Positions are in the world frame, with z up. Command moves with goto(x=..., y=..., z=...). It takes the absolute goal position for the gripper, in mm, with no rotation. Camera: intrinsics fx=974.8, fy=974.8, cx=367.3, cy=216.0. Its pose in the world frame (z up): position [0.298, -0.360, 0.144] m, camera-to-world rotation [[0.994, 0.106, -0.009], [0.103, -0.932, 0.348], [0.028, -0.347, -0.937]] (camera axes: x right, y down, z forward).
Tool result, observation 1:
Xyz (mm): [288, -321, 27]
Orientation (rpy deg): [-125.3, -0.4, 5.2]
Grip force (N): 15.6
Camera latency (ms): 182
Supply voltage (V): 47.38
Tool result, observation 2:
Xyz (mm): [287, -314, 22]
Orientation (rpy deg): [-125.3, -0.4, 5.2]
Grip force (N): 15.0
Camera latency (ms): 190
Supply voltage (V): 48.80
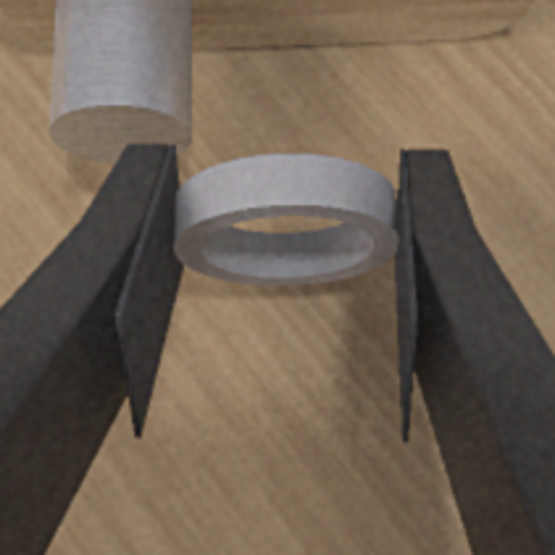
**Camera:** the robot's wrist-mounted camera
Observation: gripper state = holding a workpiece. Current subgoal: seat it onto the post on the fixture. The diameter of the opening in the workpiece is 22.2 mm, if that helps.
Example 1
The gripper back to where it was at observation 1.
goto(x=288, y=-321, z=27)
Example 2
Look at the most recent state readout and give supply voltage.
48.80 V
